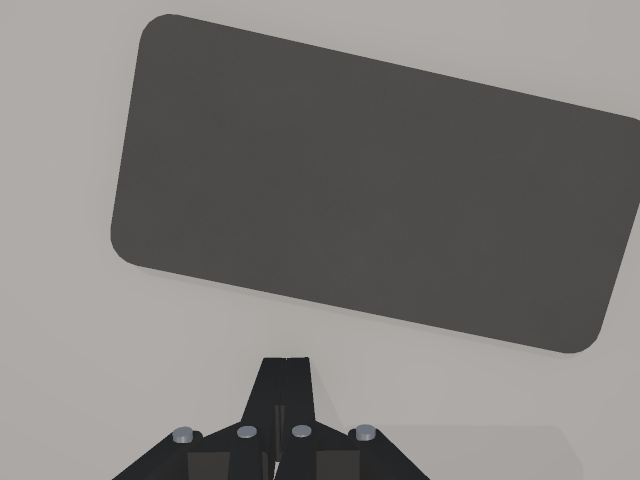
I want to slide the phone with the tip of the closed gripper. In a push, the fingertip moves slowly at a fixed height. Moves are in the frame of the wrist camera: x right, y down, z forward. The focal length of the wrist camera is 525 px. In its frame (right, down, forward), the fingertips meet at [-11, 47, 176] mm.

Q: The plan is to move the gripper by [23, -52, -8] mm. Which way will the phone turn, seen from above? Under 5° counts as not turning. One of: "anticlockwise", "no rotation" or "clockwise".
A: no rotation
